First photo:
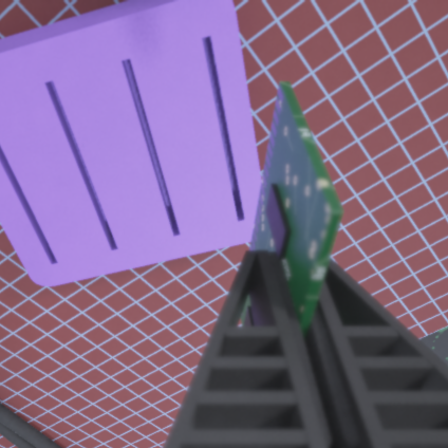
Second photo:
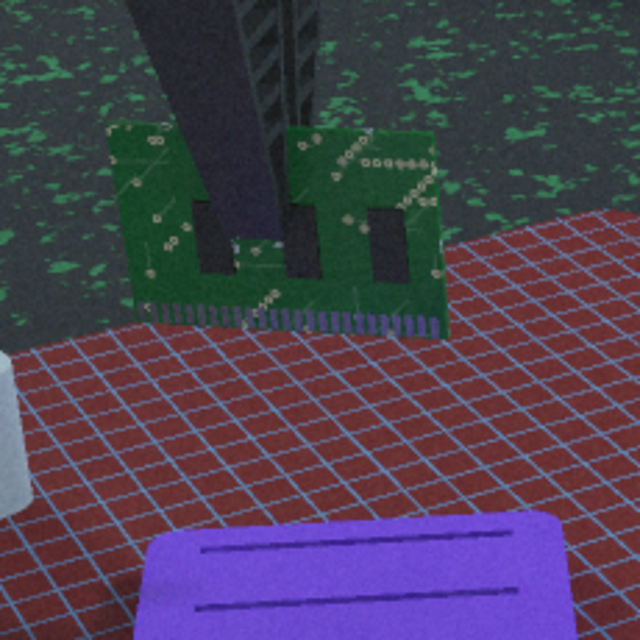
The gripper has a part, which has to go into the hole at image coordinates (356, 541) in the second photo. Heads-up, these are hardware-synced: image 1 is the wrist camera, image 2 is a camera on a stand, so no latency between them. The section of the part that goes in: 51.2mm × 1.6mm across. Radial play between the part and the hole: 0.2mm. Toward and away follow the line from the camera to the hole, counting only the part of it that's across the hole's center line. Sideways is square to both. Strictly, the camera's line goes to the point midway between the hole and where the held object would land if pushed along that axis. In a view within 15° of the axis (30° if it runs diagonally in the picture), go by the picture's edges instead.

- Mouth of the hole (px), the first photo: (225, 139)
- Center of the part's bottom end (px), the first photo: (260, 211)
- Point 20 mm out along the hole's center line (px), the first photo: (239, 189)
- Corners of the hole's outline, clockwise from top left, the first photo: (202, 39), (211, 36), (244, 219), (237, 220)
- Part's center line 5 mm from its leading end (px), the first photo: (264, 228)
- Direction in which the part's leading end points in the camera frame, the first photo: [0.00, -0.69, 0.72]
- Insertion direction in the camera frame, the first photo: [-0.03, -0.70, 0.71]
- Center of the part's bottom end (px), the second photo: (291, 329)
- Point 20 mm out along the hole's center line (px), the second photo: (348, 435)
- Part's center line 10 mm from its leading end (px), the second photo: (284, 272)
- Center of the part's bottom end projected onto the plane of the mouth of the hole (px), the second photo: (310, 537)
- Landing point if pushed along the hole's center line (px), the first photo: (229, 109)
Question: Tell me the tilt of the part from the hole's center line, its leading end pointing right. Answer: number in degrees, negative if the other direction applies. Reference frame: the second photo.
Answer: 1
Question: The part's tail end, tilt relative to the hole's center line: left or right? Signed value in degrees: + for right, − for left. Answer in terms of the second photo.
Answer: -1
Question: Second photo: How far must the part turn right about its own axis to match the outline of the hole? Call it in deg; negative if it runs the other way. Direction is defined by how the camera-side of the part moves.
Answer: 16
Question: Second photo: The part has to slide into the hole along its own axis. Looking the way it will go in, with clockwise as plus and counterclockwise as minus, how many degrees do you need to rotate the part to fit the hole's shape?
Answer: -16°
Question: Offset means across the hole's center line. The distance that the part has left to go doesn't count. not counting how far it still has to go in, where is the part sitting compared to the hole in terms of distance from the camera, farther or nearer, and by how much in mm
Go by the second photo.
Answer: farther, 3 mm
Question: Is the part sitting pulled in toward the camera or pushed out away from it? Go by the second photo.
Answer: Pushed out away from the camera, 3 mm.
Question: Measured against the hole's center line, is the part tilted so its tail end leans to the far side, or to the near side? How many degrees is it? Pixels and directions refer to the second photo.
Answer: 1° to the near side
